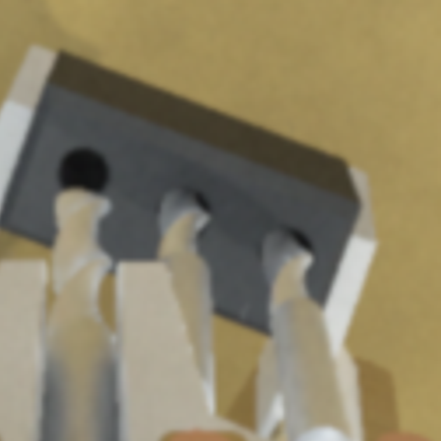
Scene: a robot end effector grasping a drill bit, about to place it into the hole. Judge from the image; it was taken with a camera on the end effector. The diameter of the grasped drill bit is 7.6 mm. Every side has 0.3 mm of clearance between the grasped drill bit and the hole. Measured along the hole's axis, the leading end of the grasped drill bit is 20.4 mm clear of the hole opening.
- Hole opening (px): [83, 174]
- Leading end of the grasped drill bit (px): [83, 203]
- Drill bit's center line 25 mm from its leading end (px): [82, 281]
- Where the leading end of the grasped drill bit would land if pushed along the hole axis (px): [94, 155]

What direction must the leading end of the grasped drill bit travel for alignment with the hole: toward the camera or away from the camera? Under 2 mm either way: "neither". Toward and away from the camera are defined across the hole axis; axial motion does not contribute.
Away

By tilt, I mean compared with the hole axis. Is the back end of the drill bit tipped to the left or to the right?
right

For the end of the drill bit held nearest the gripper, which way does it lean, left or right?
right

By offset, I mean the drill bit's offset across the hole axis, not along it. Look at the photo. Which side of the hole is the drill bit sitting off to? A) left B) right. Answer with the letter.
B

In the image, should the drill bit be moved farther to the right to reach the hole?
No
